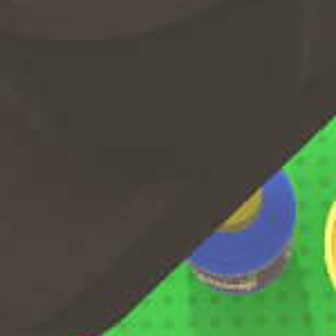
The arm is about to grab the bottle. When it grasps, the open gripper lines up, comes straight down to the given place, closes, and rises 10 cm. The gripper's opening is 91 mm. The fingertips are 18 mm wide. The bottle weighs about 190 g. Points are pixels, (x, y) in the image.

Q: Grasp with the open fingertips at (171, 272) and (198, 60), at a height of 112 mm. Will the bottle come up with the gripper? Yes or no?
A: No
